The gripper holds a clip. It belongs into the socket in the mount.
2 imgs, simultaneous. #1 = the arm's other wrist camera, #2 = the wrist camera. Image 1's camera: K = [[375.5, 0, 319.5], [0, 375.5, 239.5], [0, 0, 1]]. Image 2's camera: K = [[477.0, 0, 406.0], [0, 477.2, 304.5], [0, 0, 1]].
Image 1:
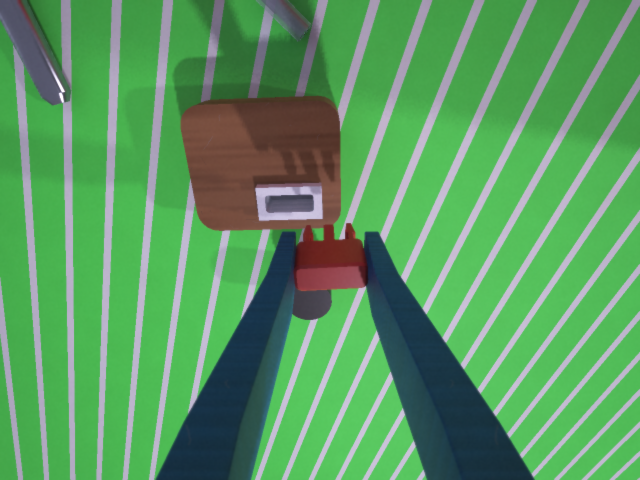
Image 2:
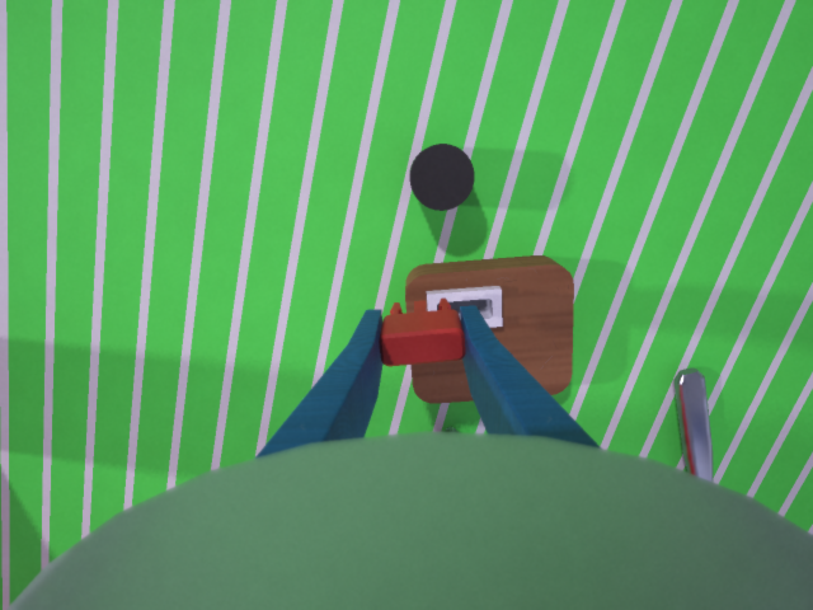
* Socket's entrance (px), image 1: (289, 203)
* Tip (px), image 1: (328, 232)
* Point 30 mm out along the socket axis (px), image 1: (282, 231)
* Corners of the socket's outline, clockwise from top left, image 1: (264, 195), (313, 194), (314, 211), (266, 212)
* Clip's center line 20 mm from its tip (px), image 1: (330, 254)
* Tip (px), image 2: (420, 310)
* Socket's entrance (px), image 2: (464, 310)
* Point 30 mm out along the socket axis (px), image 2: (474, 337)
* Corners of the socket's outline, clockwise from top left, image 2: (436, 302), (492, 298), (492, 318), (437, 322)
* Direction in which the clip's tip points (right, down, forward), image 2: [0.02, -0.30, 0.95]
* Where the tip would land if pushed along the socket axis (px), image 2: (419, 297)
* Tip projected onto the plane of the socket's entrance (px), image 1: (328, 216)
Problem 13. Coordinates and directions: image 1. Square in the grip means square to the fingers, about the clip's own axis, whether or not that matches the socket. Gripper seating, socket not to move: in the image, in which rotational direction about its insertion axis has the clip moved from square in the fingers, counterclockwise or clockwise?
Counterclockwise
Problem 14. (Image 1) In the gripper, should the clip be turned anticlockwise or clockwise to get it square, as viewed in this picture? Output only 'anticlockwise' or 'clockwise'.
clockwise
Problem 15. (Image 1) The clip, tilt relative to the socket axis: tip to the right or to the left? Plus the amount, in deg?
1° left
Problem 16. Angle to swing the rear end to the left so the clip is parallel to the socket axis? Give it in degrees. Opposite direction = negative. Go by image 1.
1
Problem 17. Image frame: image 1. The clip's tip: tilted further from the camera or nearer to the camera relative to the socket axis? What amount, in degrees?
0°
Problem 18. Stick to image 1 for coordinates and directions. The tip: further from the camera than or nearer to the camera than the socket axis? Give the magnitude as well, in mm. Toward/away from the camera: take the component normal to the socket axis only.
4 mm further
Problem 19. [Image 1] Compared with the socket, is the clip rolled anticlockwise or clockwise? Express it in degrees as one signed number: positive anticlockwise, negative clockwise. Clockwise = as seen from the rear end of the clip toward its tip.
1
